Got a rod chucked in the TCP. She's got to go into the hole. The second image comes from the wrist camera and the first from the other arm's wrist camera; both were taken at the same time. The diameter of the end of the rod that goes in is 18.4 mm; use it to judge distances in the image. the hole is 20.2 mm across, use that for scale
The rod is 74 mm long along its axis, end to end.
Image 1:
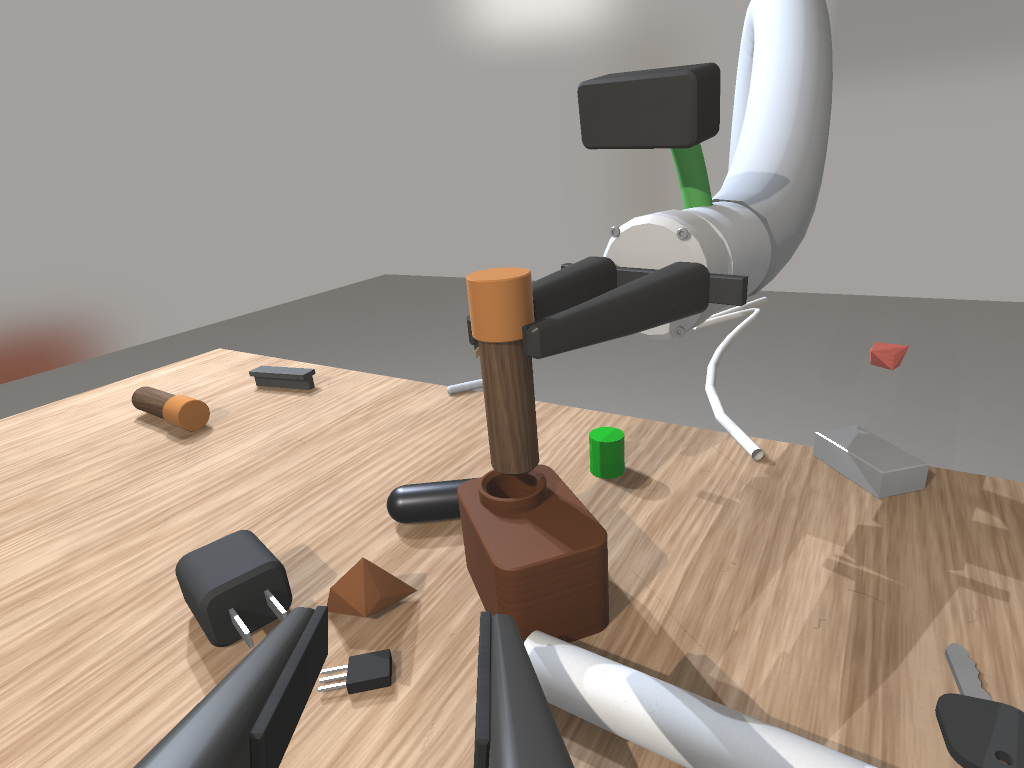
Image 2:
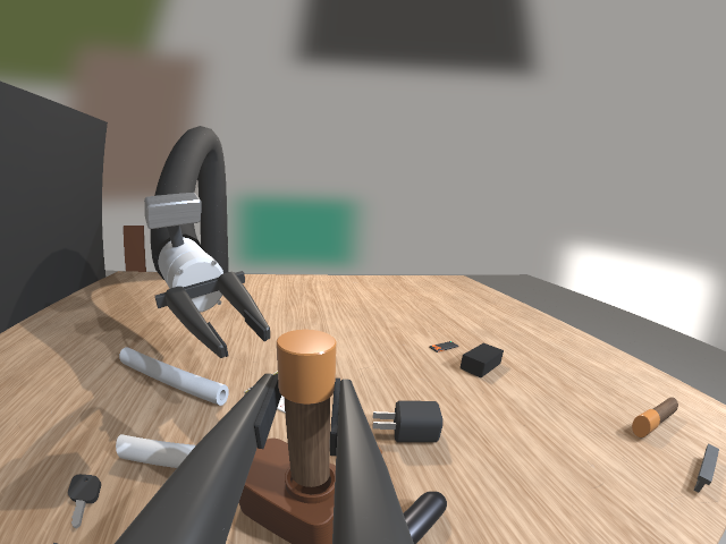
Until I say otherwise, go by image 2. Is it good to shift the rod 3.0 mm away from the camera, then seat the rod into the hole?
Yes. It's already straight, so go ahead.
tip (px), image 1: (515, 465)
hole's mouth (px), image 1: (511, 481)
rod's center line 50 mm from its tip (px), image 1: (504, 340)
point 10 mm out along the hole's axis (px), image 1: (509, 458)
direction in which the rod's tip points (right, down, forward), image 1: [0.08, 0.93, 0.36]
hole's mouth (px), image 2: (310, 477)
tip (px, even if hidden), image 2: (310, 474)
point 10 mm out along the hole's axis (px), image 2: (310, 464)
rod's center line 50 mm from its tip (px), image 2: (307, 393)
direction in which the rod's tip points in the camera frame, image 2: [-0.06, 0.98, 0.17]
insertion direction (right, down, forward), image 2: [-0.06, 0.98, 0.18]
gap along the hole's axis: 5.5 mm
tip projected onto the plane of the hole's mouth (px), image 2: (310, 481)
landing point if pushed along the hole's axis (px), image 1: (516, 478)
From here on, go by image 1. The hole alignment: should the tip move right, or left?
left
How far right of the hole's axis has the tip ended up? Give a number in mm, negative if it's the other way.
1.9
